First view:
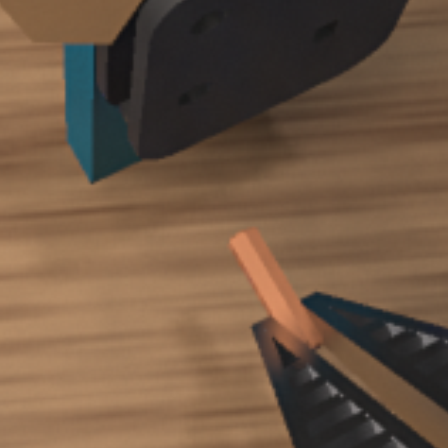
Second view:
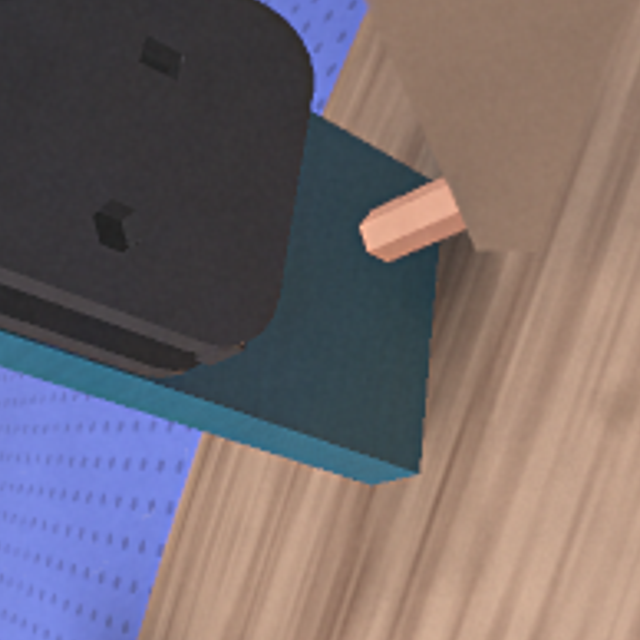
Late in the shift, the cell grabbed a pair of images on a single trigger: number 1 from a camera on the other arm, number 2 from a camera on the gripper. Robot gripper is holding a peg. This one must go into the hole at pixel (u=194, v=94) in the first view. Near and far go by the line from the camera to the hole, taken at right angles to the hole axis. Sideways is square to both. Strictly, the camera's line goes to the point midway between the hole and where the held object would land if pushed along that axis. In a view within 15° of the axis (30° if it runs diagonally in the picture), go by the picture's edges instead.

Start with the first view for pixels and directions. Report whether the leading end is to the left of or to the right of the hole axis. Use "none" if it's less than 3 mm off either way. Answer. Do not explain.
left

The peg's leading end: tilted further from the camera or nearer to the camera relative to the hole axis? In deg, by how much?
nearer, 1°

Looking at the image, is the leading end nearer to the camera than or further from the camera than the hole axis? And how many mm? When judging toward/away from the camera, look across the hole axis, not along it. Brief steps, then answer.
The first view: leading end at (240, 234), hole at (194, 94)
The second view: leading end at (377, 237), hole at (118, 226)
Let g be the gap along the axis, d the offset away from the first view's camera, and s the offset to the right in the first view
s ≈ -6.6 mm
In the first view it looks 31.2 mm out along the axis: 0.94 g + 0.34 d = 31.2
In the second view it looks 22.3 mm across the axis (down is positive): 0.62 d - 0.78 s = 22.3
Solving: g = 23.2 mm, d = 27.7 mm
Answer: further, 27.7 mm

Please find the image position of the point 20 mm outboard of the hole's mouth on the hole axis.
(243, 176)

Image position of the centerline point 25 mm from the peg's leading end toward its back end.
(299, 334)

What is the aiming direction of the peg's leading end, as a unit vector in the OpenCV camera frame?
[-0.46, -0.84, 0.27]

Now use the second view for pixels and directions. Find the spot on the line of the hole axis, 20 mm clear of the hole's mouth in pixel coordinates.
(192, 171)

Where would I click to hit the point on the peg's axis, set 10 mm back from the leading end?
(428, 214)

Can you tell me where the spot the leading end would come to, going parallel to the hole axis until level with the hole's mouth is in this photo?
(278, 285)

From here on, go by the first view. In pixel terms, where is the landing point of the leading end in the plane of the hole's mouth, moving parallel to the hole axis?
(189, 146)

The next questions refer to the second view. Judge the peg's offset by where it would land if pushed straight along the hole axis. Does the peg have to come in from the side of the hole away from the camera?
Yes

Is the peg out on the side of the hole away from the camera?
Yes
